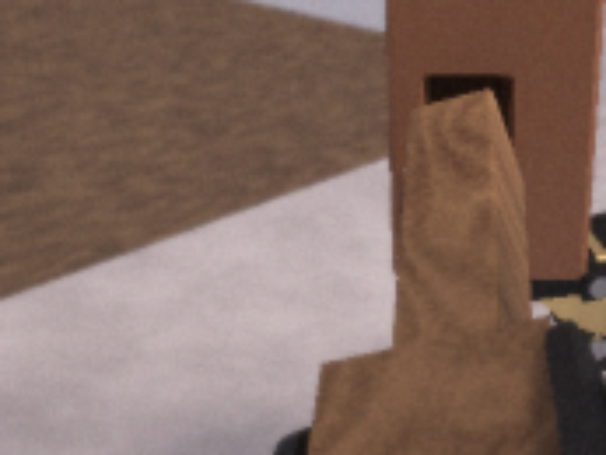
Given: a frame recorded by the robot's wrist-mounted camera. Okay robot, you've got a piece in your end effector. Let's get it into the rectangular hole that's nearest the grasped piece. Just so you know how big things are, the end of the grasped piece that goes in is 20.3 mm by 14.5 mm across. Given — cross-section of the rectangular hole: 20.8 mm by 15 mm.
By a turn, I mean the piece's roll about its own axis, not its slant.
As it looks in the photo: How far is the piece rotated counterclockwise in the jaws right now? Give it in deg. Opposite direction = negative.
-7.3
